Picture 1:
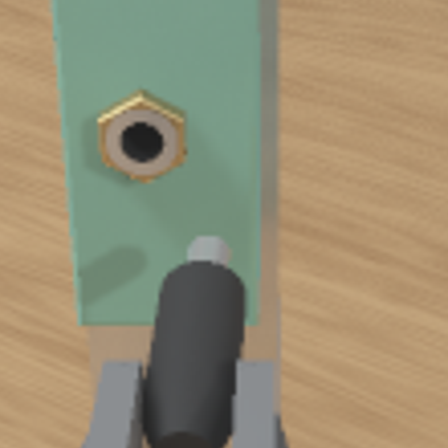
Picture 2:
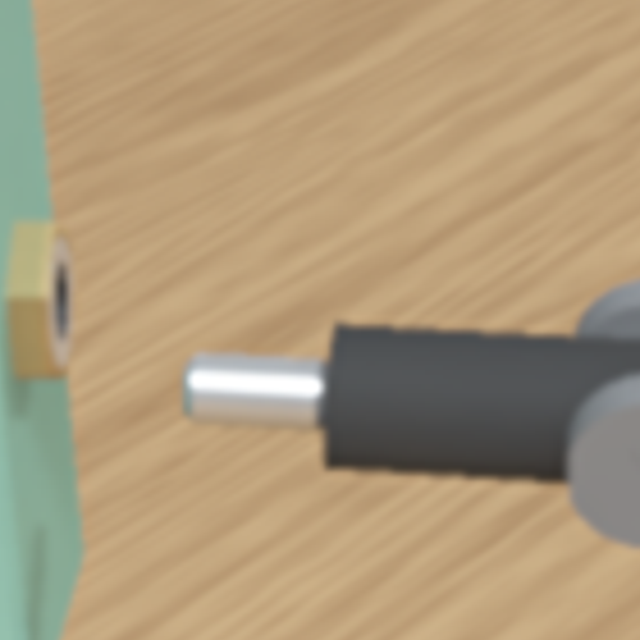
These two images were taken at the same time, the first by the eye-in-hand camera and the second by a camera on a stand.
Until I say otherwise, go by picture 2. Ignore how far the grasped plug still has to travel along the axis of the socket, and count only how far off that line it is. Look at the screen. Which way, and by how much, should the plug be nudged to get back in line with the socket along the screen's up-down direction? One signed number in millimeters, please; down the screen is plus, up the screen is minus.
-7 mm
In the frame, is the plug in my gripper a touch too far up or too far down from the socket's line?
down
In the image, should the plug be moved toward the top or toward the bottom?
Top
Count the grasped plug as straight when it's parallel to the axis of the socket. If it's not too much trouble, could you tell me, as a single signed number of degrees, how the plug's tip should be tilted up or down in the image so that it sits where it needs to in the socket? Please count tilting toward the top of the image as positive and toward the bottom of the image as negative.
-4°
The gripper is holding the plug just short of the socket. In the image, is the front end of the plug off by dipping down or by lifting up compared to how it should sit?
up
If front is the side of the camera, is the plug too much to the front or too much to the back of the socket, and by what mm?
Too much to the back, 14 mm.
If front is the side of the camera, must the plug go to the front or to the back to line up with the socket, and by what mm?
To the front, 14 mm.
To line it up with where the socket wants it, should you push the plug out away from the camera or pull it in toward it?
Pull in
